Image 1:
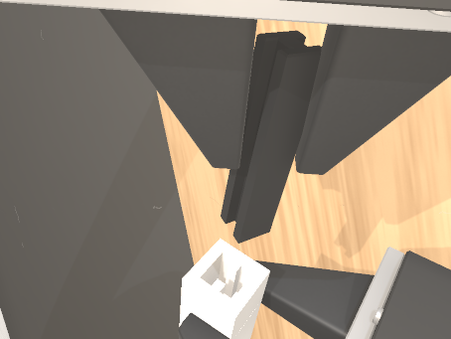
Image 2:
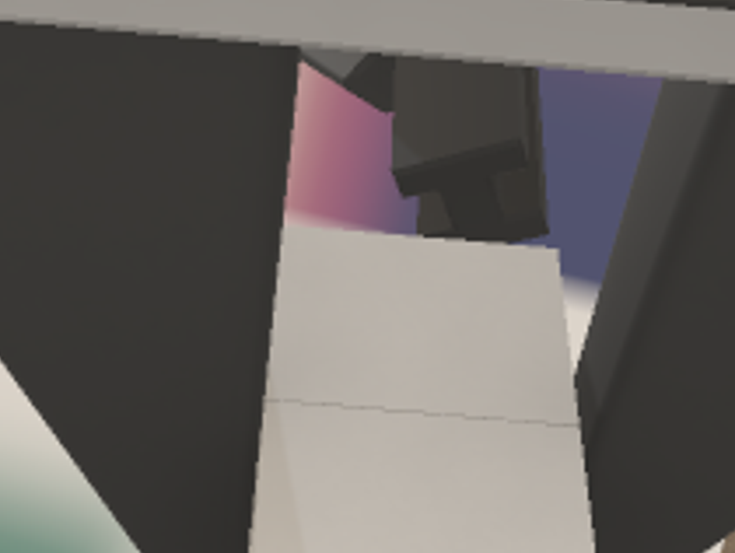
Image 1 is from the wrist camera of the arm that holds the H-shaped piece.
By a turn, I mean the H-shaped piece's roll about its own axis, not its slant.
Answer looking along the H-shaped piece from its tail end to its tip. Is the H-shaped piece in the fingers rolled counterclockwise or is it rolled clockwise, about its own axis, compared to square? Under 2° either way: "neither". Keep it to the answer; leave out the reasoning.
counterclockwise

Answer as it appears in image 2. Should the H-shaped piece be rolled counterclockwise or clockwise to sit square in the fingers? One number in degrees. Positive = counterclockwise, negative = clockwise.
31

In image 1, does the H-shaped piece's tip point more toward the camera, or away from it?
away

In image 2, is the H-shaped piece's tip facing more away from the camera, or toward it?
toward

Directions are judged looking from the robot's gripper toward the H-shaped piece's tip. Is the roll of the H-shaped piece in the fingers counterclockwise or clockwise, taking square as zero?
counterclockwise

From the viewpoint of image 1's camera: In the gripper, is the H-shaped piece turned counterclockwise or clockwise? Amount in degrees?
counterclockwise, 31°
